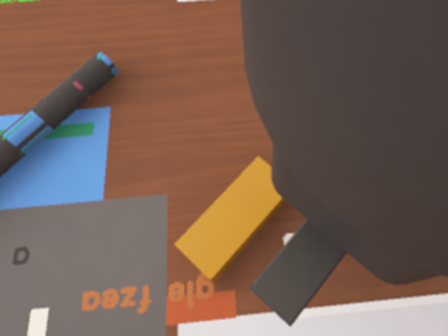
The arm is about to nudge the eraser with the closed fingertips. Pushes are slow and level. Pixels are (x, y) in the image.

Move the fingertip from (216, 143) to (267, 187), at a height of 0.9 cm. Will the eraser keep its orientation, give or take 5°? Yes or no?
No
